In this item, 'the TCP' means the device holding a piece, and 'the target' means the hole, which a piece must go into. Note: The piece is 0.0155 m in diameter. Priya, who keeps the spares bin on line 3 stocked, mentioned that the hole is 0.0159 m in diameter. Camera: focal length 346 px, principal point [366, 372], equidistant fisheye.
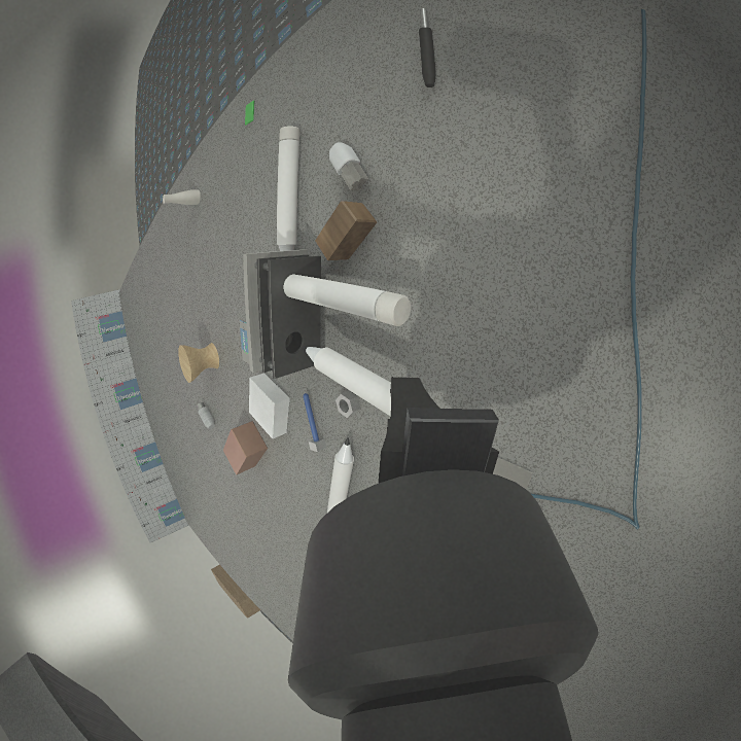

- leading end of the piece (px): [304, 347]
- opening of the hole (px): [294, 342]
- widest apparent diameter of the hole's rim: 23 px
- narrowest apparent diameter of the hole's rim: 18 px
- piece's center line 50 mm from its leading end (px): [355, 378]
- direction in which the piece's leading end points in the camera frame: [-0.71, -0.40, 0.58]
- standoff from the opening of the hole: 10.8 mm
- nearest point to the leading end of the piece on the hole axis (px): [304, 346]
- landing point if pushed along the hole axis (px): [294, 343]
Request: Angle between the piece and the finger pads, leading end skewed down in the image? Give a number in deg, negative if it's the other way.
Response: -6
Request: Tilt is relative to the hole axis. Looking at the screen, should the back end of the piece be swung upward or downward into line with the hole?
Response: upward
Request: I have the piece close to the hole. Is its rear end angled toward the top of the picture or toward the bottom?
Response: Bottom
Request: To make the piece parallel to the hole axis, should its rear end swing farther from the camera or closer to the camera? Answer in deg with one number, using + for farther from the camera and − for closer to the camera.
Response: -2
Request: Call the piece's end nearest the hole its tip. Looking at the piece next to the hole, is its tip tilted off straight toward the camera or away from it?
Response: Its tip is tilted off toward the camera.
